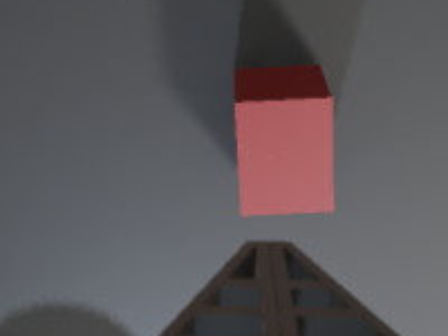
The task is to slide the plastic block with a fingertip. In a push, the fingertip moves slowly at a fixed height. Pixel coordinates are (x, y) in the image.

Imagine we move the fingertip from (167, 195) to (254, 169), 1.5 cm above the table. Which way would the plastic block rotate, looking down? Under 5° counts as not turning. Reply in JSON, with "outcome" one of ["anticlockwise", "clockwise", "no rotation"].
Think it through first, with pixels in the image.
In the image, it goes mostly right.
The center of mass is at (281, 138).
The push's line passes below the center of mass.
Pushing right, below the center of mass, turns it counterclockwise.
Answer: {"outcome": "anticlockwise"}
